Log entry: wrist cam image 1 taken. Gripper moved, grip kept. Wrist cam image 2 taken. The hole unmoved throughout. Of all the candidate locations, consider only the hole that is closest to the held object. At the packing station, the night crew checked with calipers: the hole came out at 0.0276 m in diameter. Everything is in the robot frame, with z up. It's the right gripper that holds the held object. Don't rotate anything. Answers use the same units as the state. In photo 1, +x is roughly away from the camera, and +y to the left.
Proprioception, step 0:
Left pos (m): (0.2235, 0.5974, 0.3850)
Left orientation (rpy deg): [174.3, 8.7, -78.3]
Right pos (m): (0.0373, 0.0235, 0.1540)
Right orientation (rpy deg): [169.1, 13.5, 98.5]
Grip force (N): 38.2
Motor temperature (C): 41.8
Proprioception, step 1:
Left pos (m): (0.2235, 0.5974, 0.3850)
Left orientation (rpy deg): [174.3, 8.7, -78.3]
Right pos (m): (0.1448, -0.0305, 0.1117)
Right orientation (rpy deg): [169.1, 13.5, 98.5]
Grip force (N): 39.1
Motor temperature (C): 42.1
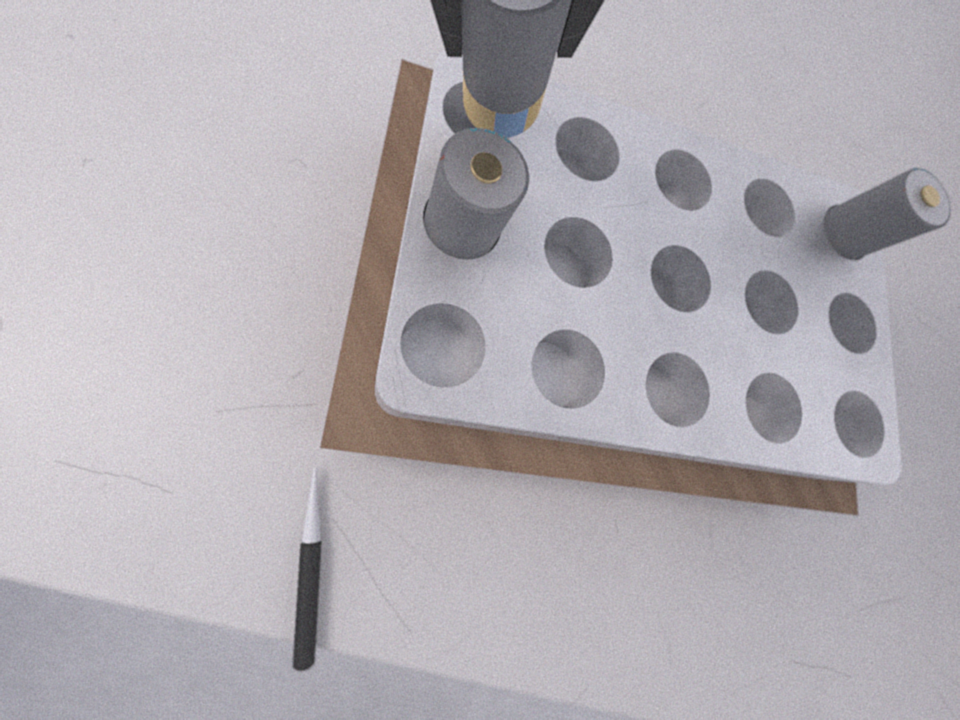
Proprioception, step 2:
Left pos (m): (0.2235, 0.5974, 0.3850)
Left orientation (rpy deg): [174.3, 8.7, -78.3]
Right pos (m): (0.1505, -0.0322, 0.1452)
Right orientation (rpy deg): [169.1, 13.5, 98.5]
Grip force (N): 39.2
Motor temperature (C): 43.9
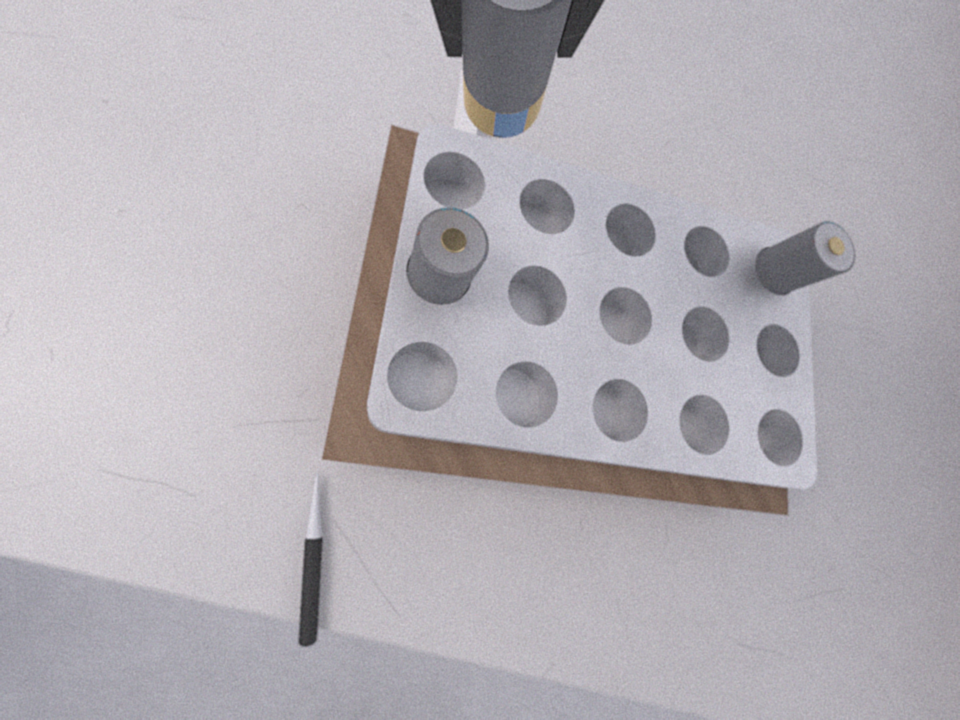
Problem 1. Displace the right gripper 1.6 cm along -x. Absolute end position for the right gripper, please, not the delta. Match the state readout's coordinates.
(0.1345, -0.0322, 0.1452)

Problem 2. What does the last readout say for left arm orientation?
[174.3, 8.7, -78.3]
